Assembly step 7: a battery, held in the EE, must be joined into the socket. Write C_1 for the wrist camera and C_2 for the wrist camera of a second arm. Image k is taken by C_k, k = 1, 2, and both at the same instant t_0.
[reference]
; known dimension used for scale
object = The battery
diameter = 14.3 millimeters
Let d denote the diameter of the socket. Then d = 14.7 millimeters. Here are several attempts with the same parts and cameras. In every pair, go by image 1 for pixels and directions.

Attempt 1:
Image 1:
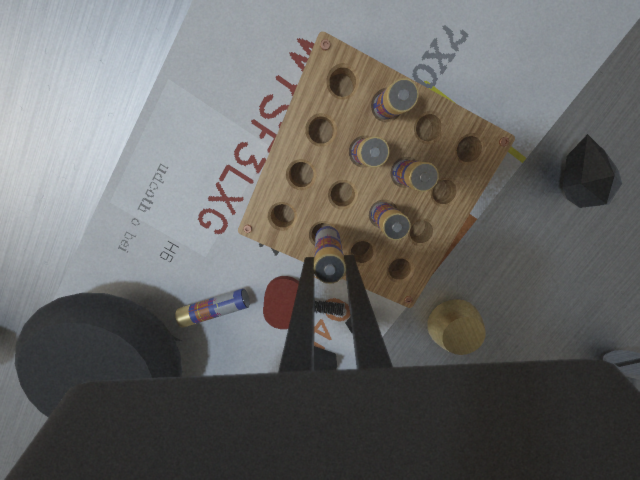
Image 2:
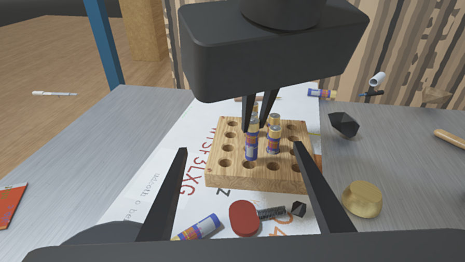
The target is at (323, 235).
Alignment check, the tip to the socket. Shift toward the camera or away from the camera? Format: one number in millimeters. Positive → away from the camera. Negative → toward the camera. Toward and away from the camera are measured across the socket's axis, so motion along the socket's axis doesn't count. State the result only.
0.6
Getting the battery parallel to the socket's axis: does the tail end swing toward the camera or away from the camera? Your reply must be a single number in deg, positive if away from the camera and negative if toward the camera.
-1
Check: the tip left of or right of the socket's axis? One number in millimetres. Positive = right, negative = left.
2.5
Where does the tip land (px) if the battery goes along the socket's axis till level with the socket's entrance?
(327, 233)
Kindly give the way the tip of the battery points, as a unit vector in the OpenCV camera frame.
[0.00, -0.29, 0.96]

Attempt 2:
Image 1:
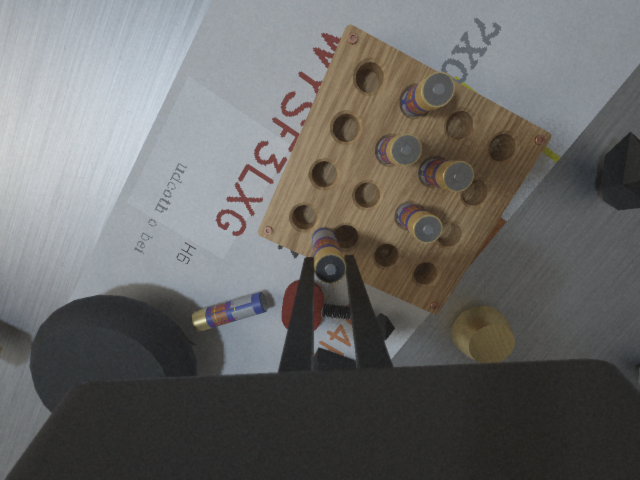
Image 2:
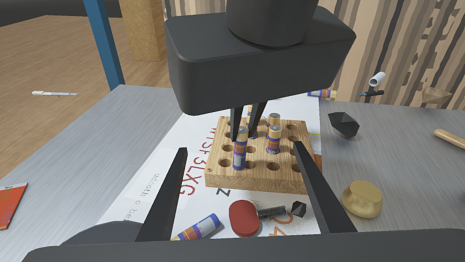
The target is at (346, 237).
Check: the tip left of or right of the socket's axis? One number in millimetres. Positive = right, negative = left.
-13.3
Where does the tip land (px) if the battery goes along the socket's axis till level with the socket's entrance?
(323, 238)
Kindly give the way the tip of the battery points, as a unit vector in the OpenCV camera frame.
[-0.05, -0.27, 0.96]

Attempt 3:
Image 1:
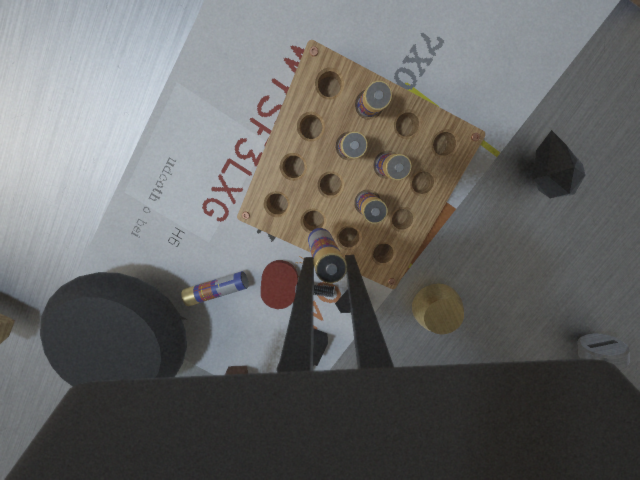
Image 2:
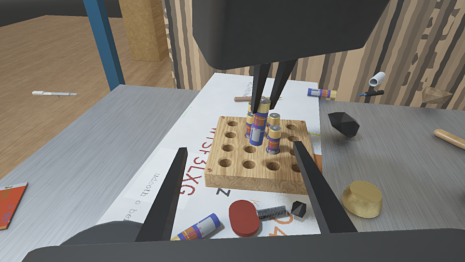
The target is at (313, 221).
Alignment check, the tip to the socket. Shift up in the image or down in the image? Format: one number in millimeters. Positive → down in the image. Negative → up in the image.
-3.8
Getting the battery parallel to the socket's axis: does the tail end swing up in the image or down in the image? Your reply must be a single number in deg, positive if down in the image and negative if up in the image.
1
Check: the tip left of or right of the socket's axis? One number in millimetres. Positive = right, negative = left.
4.7
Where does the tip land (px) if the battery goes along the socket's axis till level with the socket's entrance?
(320, 226)
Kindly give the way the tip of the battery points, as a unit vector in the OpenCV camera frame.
[-0.10, -0.26, 0.96]

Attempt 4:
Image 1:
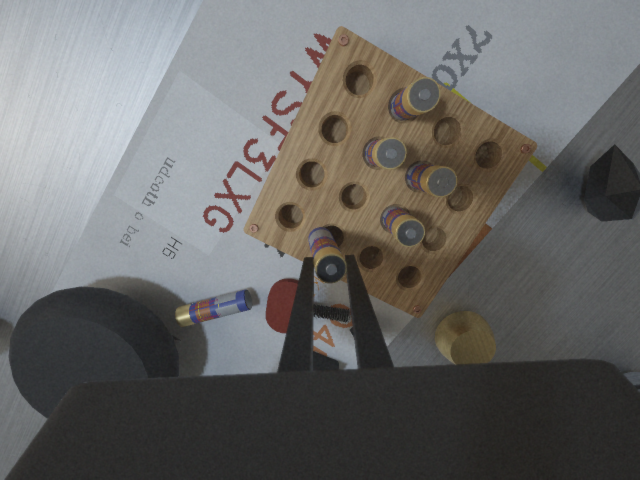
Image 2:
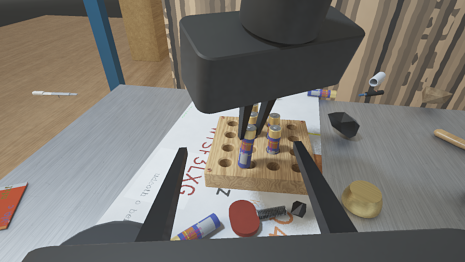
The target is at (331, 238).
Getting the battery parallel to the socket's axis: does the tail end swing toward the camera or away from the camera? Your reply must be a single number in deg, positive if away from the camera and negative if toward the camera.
0
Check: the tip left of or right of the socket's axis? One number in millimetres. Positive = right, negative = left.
-6.9
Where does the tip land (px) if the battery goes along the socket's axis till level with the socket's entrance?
(320, 238)
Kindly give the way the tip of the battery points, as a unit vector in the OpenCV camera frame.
[-0.10, -0.27, 0.96]
